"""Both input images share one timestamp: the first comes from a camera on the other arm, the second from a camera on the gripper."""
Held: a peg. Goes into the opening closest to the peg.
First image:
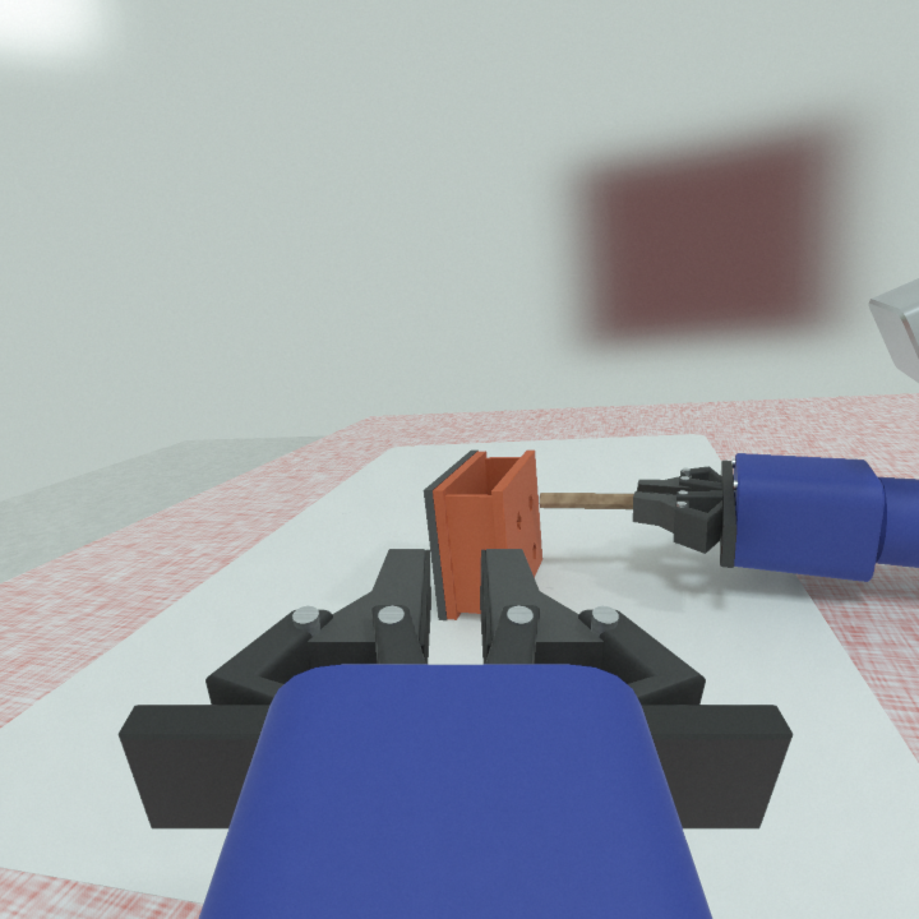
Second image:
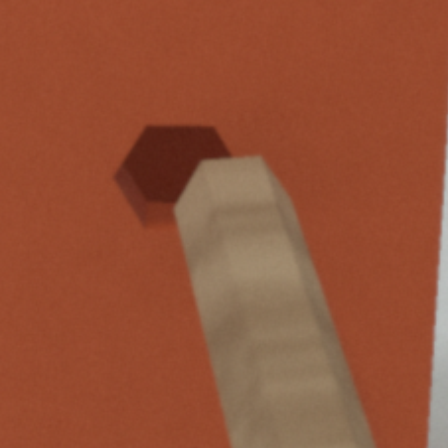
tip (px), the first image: [539, 500]
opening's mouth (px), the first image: [530, 502]
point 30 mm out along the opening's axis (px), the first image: [584, 503]
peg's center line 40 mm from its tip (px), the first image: [612, 501]
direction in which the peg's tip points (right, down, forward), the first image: [-0.98, 0.00, 0.21]
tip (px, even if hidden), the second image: [231, 201]
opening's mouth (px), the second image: [179, 178]
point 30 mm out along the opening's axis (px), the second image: [174, 360]
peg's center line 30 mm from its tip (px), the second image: [292, 408]
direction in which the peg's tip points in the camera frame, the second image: [-0.19, -0.43, 0.88]
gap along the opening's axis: 4.4 mm
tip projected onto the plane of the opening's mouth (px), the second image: [231, 178]
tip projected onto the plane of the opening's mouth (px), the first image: [532, 500]
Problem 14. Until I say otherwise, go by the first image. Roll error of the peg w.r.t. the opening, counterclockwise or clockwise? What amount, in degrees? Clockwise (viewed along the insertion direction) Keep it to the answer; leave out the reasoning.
counterclockwise, 3°
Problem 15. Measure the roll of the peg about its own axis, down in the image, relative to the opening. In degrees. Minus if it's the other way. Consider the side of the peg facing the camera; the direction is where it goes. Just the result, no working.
3
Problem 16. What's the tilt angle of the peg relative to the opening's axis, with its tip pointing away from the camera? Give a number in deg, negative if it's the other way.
-8
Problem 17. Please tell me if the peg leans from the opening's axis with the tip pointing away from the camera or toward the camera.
toward
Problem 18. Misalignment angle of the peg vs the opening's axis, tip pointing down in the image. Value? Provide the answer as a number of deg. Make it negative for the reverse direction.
0
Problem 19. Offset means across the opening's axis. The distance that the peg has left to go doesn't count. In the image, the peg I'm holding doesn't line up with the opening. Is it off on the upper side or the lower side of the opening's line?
upper
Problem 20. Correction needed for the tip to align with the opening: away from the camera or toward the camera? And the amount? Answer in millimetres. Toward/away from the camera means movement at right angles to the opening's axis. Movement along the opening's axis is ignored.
toward, 3.8 mm
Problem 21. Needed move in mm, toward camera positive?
3.8 mm
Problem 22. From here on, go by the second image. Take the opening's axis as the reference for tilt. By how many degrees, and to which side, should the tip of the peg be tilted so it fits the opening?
7° to the right
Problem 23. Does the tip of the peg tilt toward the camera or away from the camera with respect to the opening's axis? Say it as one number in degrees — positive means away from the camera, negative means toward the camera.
-3
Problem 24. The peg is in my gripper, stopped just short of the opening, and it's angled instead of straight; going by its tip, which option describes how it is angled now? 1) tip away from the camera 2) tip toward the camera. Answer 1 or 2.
2
